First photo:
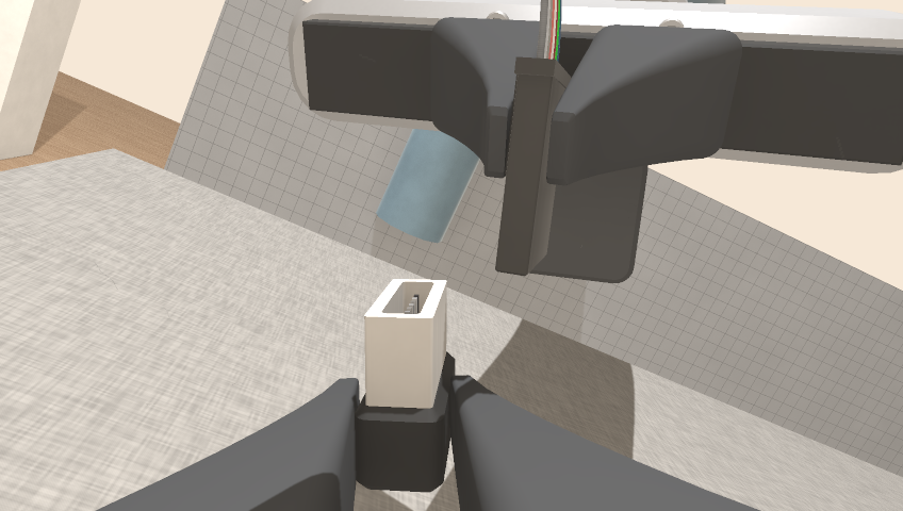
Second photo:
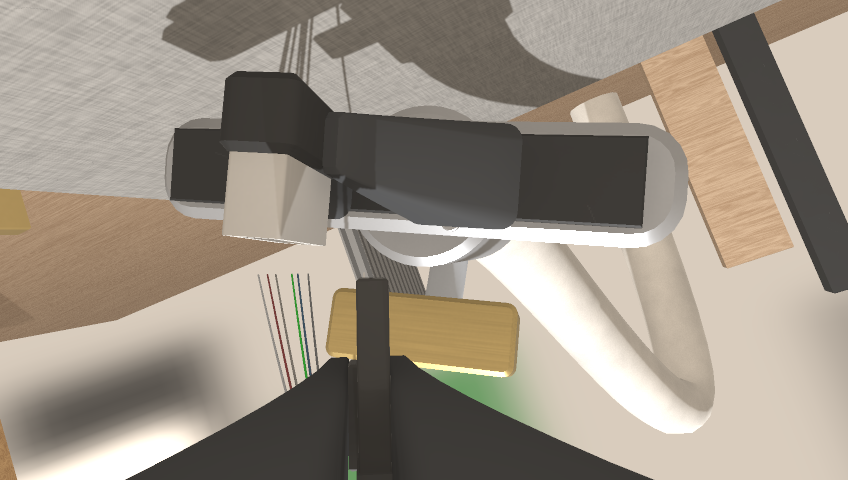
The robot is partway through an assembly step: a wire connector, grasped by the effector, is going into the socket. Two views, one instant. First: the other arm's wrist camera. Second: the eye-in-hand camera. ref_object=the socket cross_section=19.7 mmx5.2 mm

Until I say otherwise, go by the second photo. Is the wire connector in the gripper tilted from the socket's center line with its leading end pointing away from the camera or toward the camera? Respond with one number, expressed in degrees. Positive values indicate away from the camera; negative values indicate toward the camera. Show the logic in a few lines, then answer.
Leading end at (371, 278)
20 mm back along its center line: (373, 410)
If it were straight, that would be at (361, 410)
The difference has a component of 0.7 px toward the camera
At about 1.75 px/mm, that's 0.7 / 1.75 = 0.4 mm
Its back end leans asin(0.4 / 20) = 1° that way, so its leading end points away from the camera
=> 1
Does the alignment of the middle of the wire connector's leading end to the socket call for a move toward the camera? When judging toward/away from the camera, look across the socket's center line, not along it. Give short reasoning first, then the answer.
The second photo: leading end at (371, 278), socket at (279, 241)
The first photo: leading end at (522, 263), socket at (410, 296)
Let g be the gap along the axis, d the offset away from the second photo's camera, and s the offset to the right in the second photo
s ≈ 14.8 mm
In the second photo it looks 4.5 mm out along the axis: 1.0 g + 0.02 d = 4.5
In the first photo it looks 16.7 mm across the axis (right is positive): -0.41 d + 0.91 s = 16.7
Solving: g = 4.7 mm, d = -7.9 mm
=> No
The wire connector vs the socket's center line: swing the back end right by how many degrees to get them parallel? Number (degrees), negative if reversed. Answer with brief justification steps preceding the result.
Leading end at (371, 278)
20 mm back along its center line: (373, 410)
If it were straight, that would be at (361, 410)
The difference has a component of 12.2 px right
At about 6.61 px/mm, that's 12.2 / 6.61 = 1.8 mm
Its back end leans asin(1.8 / 20) = 5° that way, so its leading end points left
=> -5
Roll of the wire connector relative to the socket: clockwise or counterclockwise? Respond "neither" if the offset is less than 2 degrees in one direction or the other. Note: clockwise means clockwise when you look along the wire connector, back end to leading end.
Clockwise
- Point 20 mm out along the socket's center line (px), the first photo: (409, 158)
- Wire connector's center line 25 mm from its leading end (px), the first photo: (544, 90)
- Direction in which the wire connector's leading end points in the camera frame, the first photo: [-0.10, 0.98, 0.18]
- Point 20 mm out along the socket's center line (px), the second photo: (268, 365)
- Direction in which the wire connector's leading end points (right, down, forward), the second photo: [-0.02, -1.00, 0.06]
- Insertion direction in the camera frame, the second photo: [0.07, -1.00, 0.05]
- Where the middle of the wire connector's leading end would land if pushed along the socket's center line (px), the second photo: (374, 247)
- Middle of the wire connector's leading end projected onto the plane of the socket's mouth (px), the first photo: (522, 293)
